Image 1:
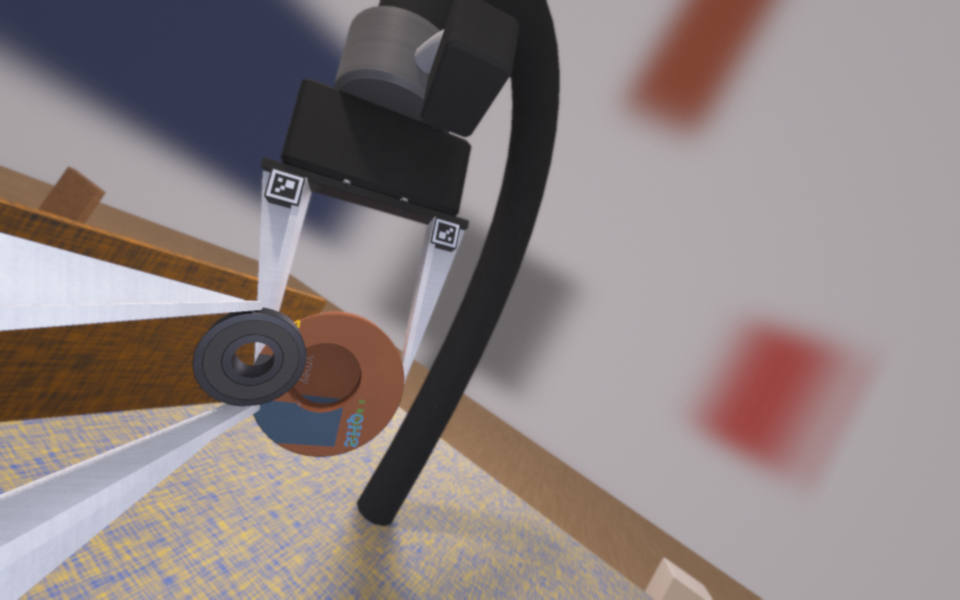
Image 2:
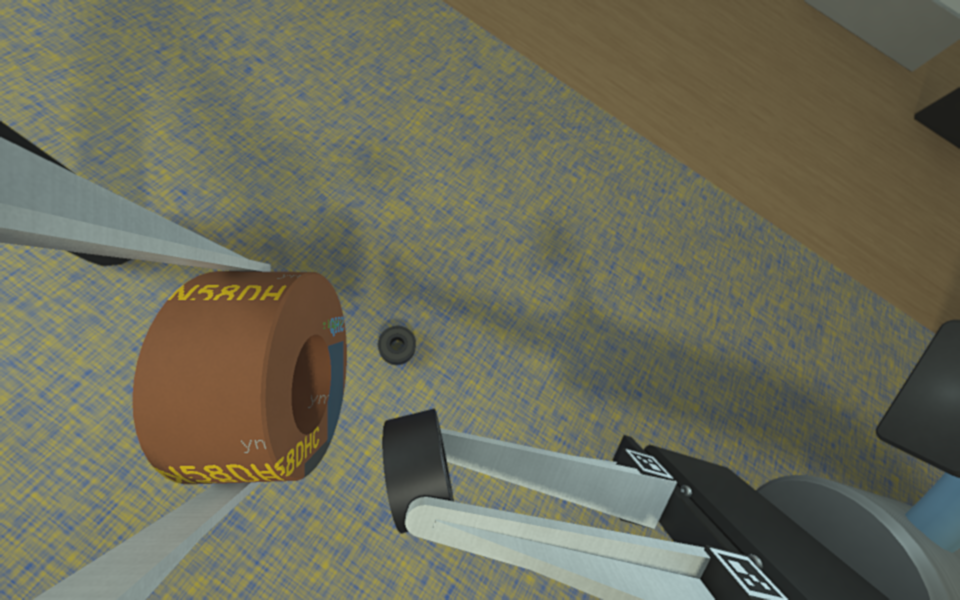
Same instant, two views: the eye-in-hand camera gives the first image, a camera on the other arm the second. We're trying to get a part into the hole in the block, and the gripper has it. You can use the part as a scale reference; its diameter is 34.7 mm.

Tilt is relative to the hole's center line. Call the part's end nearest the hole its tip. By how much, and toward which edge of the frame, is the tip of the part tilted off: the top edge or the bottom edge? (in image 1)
6° toward the top edge
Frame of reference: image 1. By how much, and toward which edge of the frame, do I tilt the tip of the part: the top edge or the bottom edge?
6° toward the bottom edge
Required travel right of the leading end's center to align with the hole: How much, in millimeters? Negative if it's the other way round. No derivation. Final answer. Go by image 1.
23.7
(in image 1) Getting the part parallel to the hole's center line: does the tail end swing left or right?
Left
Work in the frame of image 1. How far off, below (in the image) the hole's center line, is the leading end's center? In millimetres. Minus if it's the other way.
-19.7
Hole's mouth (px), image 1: (324, 377)
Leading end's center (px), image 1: (255, 349)
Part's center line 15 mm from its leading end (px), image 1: (253, 358)
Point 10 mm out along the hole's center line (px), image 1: (323, 381)
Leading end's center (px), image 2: (394, 473)
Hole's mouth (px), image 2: (313, 383)
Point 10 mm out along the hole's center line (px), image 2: (341, 382)
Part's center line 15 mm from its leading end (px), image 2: (439, 461)
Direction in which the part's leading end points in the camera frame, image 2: [-0.97, 0.20, -0.14]
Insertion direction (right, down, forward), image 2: [-1.00, 0.00, -0.07]
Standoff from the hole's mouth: 31.9 mm
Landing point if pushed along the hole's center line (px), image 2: (295, 476)
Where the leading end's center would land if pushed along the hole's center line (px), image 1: (272, 341)
